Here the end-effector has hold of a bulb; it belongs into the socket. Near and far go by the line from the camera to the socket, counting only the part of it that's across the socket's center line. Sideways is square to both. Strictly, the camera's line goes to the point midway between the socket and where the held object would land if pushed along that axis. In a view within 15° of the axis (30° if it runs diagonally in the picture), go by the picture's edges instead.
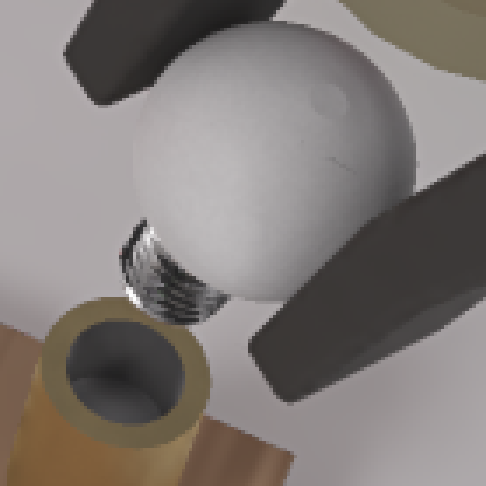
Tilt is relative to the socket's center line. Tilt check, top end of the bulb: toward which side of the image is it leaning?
Right

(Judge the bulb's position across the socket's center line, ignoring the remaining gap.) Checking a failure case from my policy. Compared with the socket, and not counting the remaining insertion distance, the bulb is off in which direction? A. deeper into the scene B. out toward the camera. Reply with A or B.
A

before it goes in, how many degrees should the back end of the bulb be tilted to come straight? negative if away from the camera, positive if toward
-2°

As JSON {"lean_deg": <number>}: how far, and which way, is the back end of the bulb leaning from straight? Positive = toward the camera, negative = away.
{"lean_deg": 2}

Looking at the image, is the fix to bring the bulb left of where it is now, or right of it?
The fix is to bring it left.
